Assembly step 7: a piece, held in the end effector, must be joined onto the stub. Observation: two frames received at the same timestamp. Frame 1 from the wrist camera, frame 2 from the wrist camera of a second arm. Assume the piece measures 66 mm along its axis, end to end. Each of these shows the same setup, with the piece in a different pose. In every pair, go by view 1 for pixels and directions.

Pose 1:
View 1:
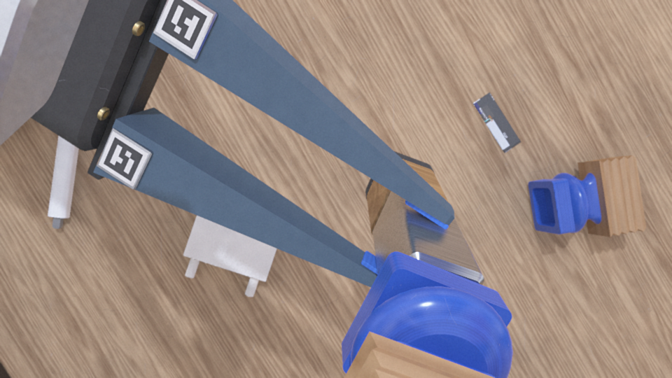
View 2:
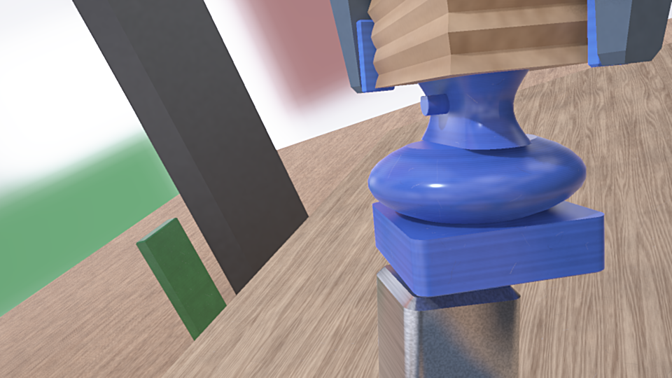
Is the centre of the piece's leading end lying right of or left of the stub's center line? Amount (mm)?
left, 6.0 mm
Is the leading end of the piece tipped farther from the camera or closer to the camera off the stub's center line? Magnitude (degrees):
farther, 2°
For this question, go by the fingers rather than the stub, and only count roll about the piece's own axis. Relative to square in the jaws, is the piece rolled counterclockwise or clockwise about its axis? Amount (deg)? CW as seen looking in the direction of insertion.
clockwise, 25°
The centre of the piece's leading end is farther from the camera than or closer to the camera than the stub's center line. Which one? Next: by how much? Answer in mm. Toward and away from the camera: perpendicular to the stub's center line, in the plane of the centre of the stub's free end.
farther, 3.2 mm
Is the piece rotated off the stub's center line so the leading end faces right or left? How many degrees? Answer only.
left, 3°
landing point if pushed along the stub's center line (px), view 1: (417, 311)
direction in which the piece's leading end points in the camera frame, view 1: [-0.02, -0.33, 0.94]

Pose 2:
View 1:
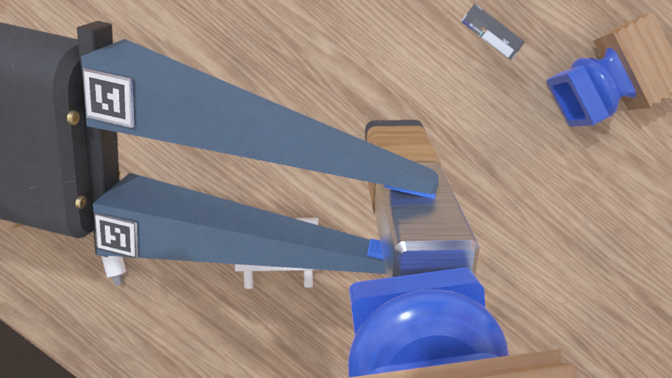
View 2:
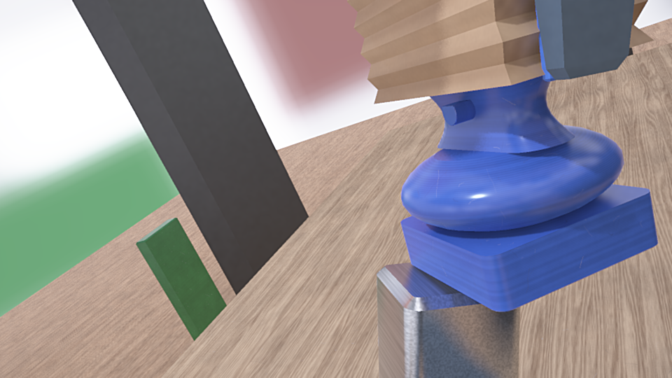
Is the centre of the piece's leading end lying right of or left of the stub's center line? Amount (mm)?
left, 9.9 mm
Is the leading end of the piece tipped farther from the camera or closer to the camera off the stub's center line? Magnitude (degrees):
farther, 13°
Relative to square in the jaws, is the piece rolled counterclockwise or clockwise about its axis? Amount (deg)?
counterclockwise, 7°
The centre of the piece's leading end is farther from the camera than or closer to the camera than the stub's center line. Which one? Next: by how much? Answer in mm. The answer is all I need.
farther, 13.2 mm
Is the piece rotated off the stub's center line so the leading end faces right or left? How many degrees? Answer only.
left, 5°
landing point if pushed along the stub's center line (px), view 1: (412, 318)
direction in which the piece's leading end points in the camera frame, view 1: [-0.04, -0.25, 0.97]

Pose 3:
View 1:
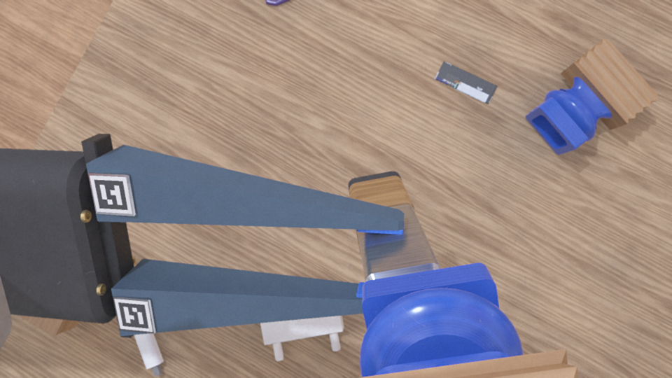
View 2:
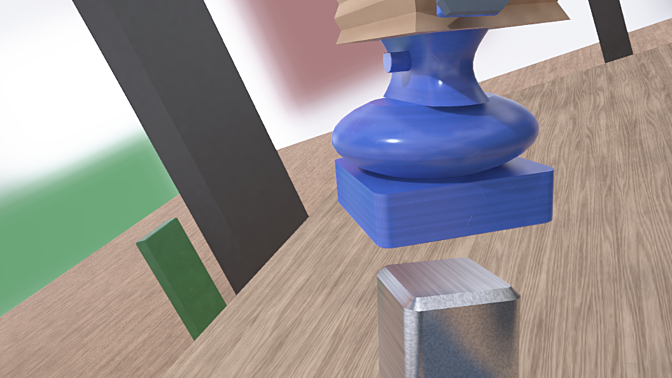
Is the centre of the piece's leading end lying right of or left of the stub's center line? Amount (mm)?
right, 5.2 mm
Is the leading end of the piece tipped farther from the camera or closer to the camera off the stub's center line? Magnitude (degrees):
farther, 4°
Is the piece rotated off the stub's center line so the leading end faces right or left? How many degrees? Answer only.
right, 4°
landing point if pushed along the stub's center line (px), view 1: (423, 301)
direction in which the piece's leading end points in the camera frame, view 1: [0.06, -0.29, 0.95]

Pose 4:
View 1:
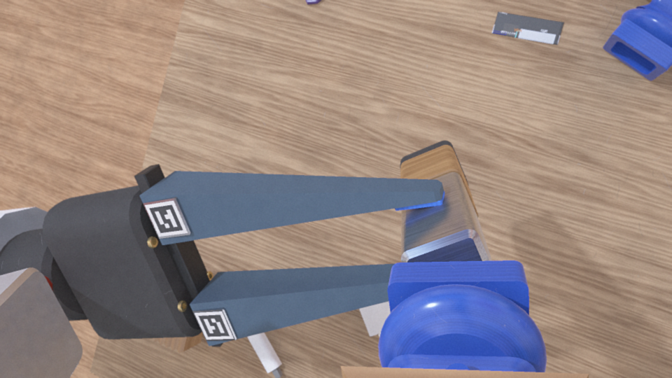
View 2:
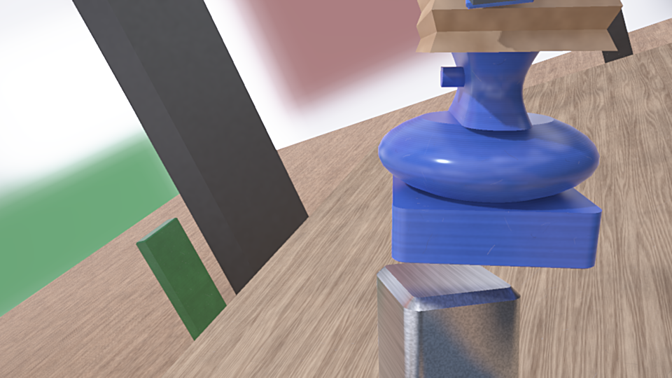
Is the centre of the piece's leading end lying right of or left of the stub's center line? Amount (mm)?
right, 0.3 mm
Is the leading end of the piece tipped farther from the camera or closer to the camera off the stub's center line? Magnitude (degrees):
closer, 2°
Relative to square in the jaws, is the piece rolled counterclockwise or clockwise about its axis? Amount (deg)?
counterclockwise, 8°
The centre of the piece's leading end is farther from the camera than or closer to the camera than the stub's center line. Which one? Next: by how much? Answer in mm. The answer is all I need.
farther, 7.5 mm
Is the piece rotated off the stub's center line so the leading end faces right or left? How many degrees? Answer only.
right, 5°
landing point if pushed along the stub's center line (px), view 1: (455, 296)
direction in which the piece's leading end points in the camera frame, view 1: [0.21, -0.40, 0.89]

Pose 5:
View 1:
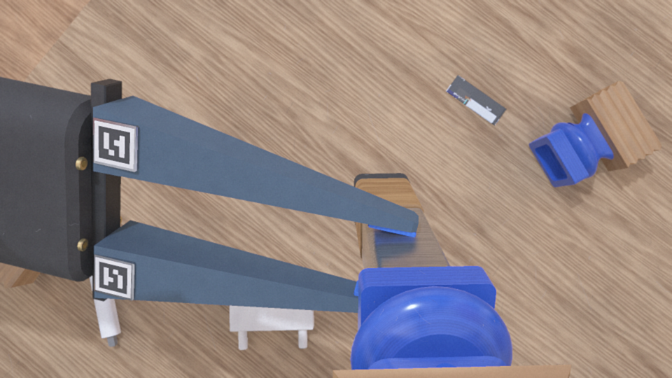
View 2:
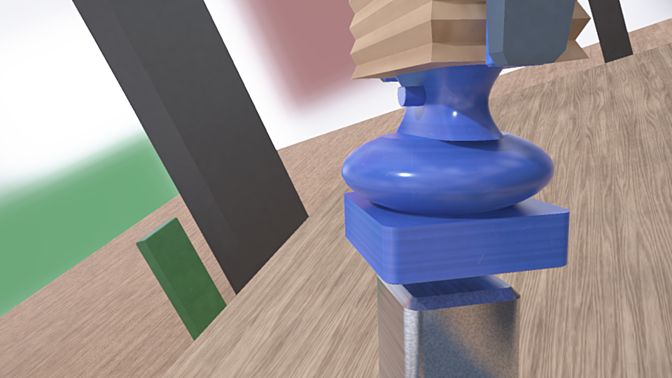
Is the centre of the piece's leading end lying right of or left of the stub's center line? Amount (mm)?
0.0 mm
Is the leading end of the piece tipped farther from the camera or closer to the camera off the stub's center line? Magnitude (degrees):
0°
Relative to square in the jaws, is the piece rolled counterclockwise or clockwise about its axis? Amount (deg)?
0°
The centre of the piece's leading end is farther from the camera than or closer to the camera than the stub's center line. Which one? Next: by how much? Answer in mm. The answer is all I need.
0.0 mm
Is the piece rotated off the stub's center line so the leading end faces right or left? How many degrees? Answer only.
0°
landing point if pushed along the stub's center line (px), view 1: (415, 309)
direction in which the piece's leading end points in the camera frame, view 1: [-0.02, -0.33, 0.94]
